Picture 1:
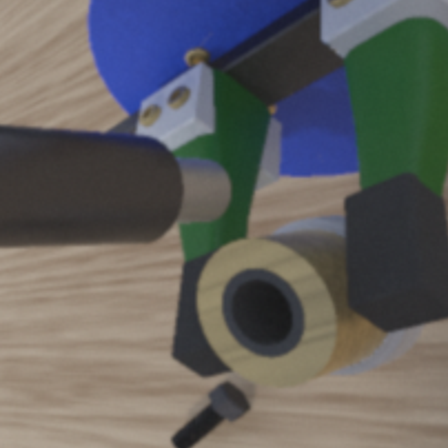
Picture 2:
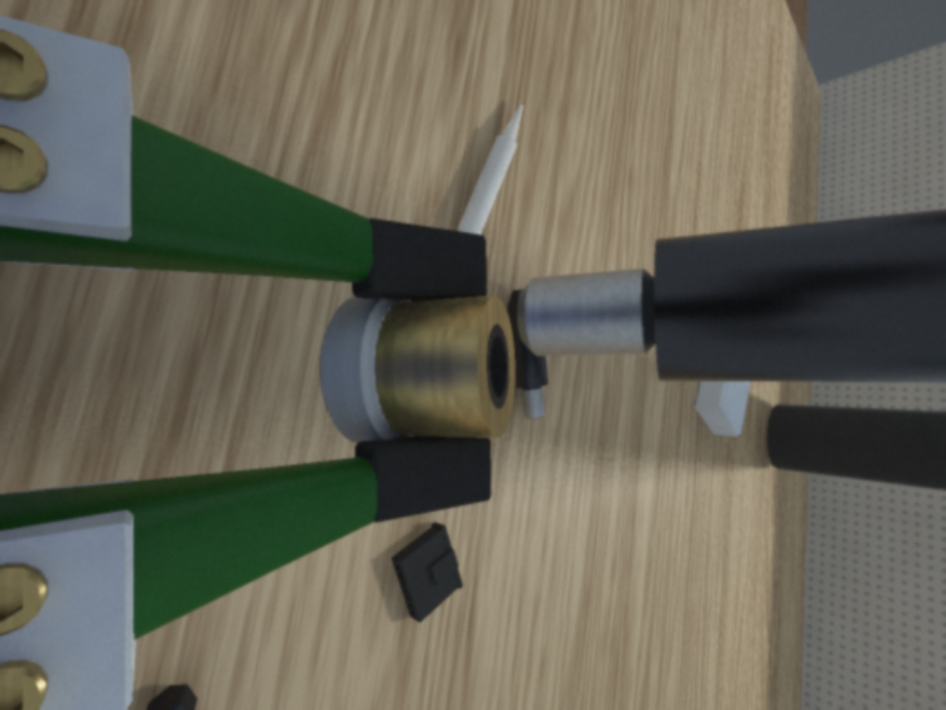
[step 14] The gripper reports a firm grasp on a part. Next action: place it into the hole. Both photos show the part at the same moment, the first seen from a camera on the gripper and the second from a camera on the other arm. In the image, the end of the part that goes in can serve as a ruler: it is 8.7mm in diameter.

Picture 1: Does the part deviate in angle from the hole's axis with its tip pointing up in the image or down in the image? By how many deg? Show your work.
Tip at (209, 190)
30 mm back along its center line: (44, 187)
If it were straight, that would be at (52, 207)
The difference has a component of 22.4 px up in the image
At about 8.42 px/mm, that's 22.4 / 8.42 = 2.7 mm
Its tail end leans asin(2.7 / 30) = 5° that way, so its tip points down in the image
=> 5 degrees down
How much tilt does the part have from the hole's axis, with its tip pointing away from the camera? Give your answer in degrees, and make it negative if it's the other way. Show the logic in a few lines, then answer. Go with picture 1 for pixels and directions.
Tip at (209, 190)
30 mm back along its center line: (44, 187)
If it were straight, that would be at (52, 207)
The difference has a component of 4.9 px away from the camera
At about 5.94 px/mm, that's 4.9 / 5.94 = 0.8 mm
Its tail end leans asin(0.8 / 30) = 2° that way, so its tip points towards the camera
=> -2
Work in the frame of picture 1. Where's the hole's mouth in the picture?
(261, 312)
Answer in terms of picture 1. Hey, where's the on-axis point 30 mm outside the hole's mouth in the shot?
(118, 350)
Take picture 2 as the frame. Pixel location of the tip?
(525, 317)
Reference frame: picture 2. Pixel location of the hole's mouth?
(498, 366)
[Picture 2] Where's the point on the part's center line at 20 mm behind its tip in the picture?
(724, 307)
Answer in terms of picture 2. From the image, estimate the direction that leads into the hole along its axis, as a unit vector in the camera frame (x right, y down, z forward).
[-0.95, 0.03, 0.31]
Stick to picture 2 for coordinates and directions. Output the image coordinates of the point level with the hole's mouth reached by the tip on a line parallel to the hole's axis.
(458, 320)
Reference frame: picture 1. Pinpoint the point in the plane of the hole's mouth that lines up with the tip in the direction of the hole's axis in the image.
(243, 187)
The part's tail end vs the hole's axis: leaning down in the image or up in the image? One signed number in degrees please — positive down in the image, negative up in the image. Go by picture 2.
0
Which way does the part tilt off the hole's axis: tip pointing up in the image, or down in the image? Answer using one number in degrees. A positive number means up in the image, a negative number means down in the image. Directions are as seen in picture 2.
0
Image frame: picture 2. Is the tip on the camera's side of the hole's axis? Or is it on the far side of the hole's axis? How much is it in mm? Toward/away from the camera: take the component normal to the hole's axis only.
17.0 mm to the camera's side
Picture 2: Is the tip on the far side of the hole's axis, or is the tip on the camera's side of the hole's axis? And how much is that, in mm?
17.0 mm to the camera's side
